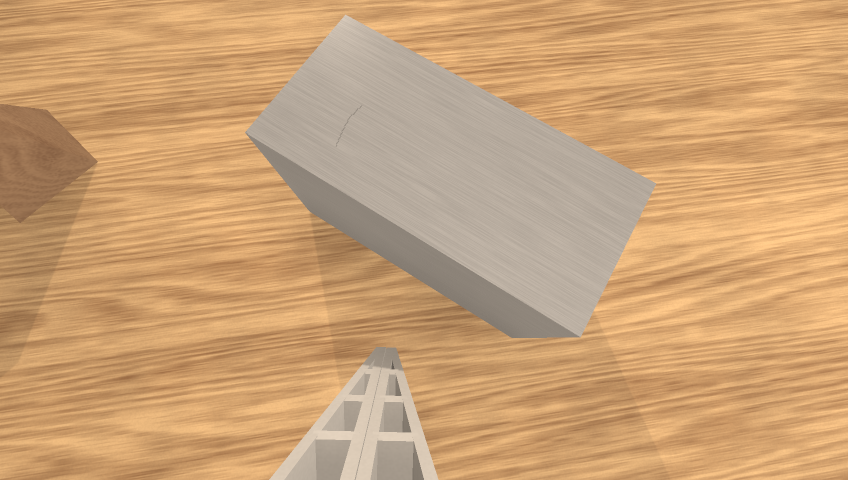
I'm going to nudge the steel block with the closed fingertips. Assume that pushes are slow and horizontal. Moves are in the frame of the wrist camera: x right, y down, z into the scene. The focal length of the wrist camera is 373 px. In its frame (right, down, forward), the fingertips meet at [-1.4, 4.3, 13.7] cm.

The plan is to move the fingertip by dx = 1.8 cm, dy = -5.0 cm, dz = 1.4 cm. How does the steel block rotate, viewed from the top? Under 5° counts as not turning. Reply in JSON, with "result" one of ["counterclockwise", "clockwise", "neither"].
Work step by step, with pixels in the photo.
The push goes from [386, 357] to [433, 223].
In the photo, it goes mostly up.
The center of mass is at [441, 200]. Projected to the push's height, it's at [440, 207].
The push's line passes through the center of mass.
Pushing up, through the center of mass, slides it with almost no turn.
Answer: {"result": "neither"}

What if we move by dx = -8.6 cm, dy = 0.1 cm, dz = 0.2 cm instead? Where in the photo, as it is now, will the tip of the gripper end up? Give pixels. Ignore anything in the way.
[155, 359]
